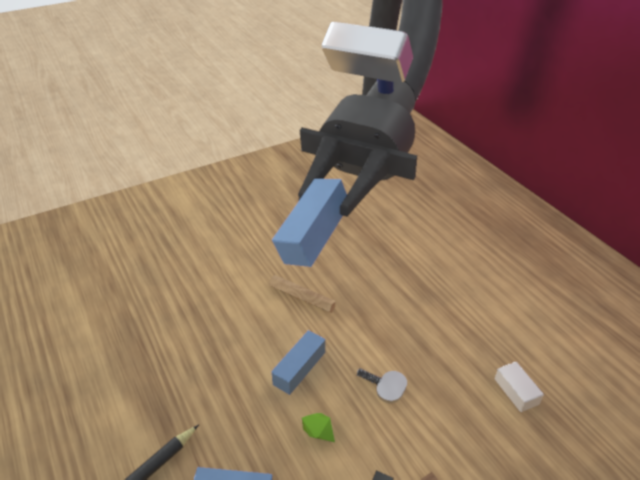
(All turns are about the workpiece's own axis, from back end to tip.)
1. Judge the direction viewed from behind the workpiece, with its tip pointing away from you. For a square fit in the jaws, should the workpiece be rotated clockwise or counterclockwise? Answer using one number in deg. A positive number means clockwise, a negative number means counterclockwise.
-18
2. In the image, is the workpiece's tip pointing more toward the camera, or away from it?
toward
